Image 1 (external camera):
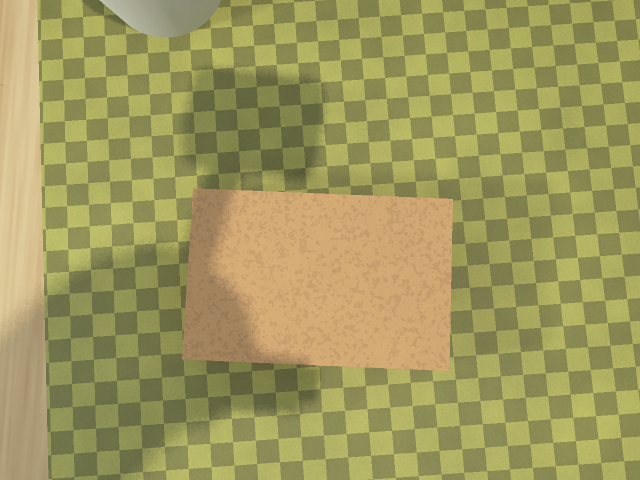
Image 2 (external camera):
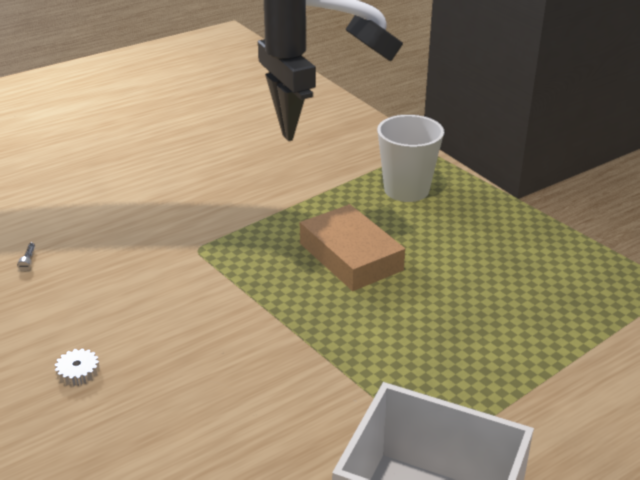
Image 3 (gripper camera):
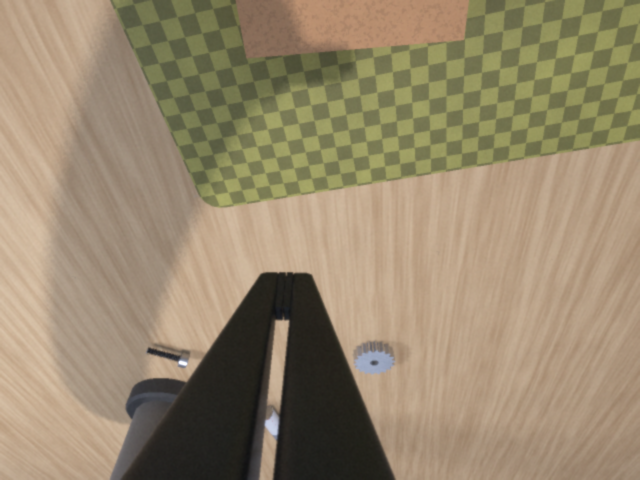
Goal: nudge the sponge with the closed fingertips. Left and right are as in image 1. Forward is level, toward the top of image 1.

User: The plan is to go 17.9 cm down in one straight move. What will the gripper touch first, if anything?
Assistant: The table
